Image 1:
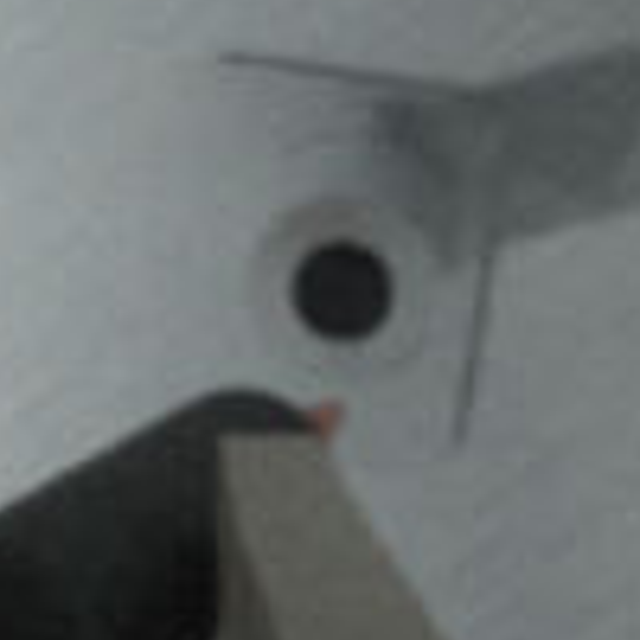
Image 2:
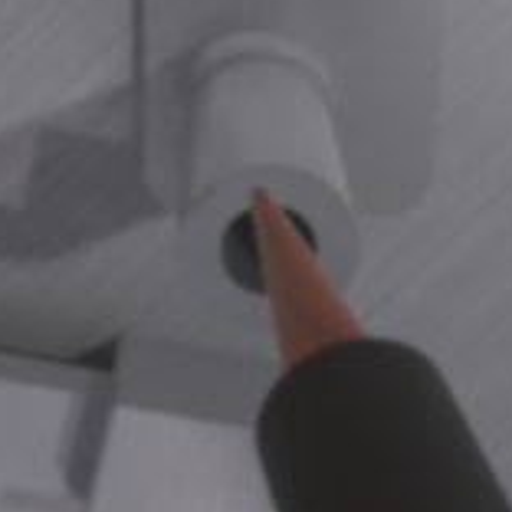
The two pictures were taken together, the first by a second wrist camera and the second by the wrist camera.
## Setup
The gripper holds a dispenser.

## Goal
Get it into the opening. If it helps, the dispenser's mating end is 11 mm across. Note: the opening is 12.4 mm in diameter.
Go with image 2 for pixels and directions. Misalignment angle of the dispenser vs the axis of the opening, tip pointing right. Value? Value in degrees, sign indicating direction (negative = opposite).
-8
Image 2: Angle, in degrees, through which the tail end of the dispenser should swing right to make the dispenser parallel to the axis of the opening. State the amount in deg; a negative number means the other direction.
-8
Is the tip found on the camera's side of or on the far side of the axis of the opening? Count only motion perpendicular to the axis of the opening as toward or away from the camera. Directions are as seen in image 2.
camera's side
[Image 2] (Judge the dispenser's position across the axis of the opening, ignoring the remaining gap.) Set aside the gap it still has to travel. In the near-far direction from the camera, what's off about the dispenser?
It's too near the camera.
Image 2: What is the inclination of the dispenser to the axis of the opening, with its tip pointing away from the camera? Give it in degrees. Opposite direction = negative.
-7
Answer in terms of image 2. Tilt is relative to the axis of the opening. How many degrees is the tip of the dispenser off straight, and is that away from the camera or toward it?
7°, toward the camera
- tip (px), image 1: (339, 407)
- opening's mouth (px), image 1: (342, 292)
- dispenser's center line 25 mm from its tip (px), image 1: (293, 443)
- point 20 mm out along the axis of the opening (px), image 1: (332, 332)
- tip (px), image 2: (259, 194)
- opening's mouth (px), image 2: (268, 250)
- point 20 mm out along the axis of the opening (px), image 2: (275, 316)
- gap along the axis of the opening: 10.0 mm
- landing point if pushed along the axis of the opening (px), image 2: (256, 166)
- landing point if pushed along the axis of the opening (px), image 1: (344, 385)
